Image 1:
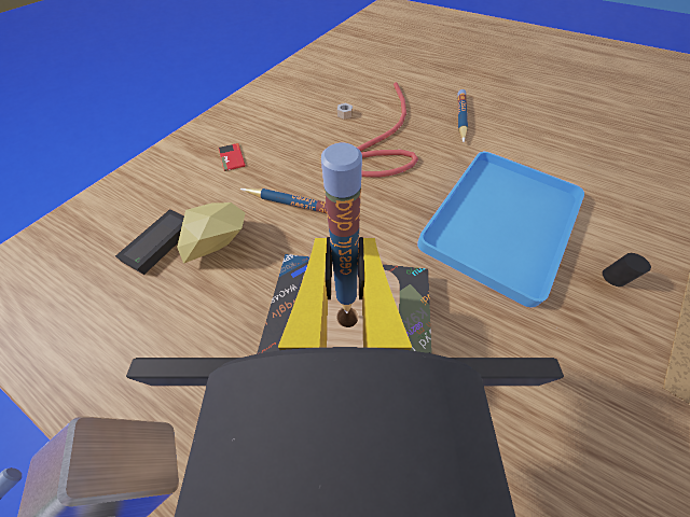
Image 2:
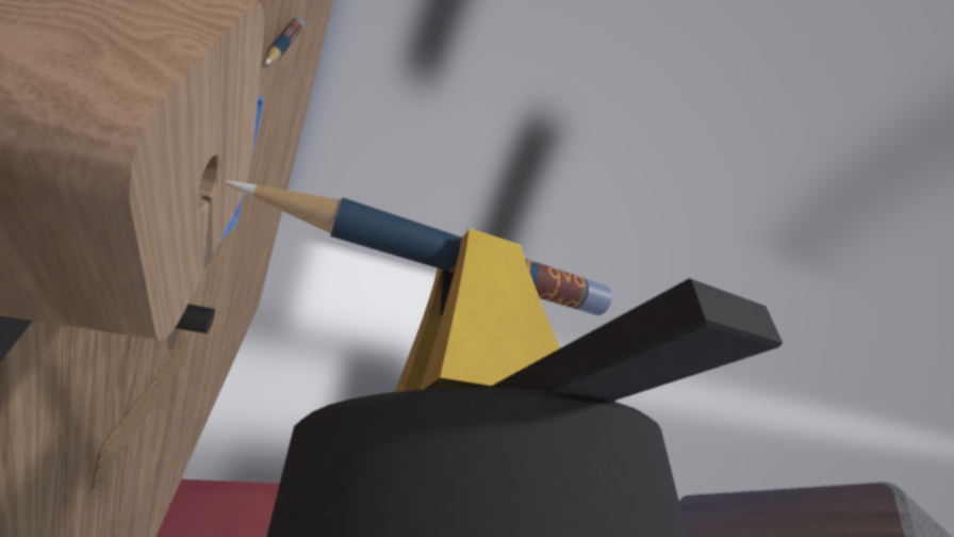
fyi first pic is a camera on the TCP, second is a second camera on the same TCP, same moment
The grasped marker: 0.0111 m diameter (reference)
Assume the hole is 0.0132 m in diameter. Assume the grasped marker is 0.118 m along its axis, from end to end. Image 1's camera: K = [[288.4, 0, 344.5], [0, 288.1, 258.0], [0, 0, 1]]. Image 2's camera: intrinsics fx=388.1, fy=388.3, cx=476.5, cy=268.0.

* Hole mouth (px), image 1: (347, 316)
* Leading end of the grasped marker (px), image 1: (347, 312)
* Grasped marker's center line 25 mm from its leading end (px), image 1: (346, 296)
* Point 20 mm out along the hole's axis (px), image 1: (348, 303)
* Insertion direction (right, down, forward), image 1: [0.00, 0.55, 0.84]
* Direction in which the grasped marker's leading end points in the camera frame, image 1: [0.02, 0.52, 0.85]
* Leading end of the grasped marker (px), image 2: (226, 182)
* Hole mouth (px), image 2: (209, 183)
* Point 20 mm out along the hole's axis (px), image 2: (298, 209)
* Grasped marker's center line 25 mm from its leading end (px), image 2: (331, 215)
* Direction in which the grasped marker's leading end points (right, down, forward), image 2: [-0.89, -0.28, -0.35]
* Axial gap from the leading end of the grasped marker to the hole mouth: 3.2 mm
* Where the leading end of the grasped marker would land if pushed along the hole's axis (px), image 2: (211, 177)
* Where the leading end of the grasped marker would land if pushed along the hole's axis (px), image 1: (347, 314)
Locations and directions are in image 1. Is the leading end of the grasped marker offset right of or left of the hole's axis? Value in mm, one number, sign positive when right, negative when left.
-0.6
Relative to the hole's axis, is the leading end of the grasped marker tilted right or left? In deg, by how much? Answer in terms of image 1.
1° right
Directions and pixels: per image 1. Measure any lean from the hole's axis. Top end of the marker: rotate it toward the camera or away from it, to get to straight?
Away
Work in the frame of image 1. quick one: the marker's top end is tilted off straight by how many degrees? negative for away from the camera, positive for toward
+2°
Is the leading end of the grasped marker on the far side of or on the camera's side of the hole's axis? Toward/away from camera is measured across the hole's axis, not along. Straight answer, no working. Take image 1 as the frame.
Far side
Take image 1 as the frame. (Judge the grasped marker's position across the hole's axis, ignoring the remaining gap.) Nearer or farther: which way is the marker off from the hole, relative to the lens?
Farther
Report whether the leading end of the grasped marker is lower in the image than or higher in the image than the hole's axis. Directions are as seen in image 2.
Higher
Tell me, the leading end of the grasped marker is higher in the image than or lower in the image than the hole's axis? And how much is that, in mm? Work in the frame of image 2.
1.5 mm higher
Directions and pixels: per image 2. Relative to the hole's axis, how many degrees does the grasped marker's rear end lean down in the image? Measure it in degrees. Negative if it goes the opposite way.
1
